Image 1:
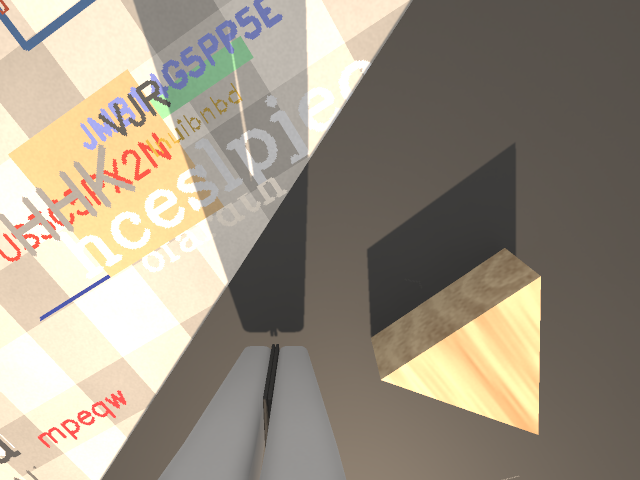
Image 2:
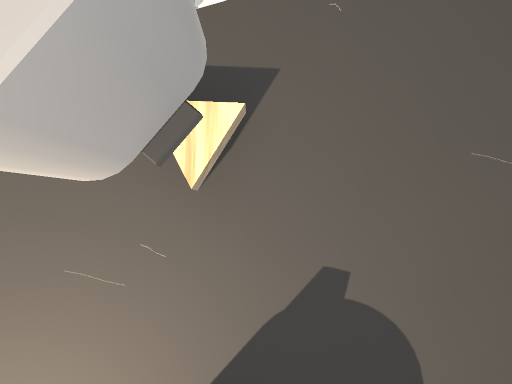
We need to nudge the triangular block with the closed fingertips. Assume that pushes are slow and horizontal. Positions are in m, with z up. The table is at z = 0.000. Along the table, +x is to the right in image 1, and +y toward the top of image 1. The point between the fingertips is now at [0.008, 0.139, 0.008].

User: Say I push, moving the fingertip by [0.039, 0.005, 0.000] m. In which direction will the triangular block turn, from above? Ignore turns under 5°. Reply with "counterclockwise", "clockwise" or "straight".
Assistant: straight
